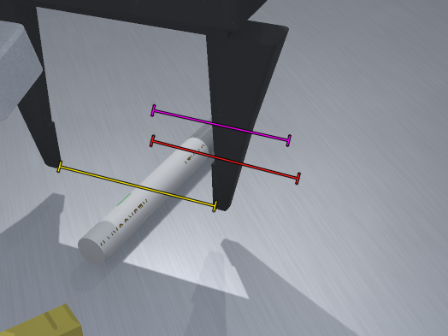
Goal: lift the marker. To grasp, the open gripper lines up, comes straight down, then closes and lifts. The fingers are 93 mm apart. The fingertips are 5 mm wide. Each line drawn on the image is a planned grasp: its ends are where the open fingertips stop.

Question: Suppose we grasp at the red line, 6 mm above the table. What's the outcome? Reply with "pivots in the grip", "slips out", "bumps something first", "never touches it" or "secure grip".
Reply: secure grip
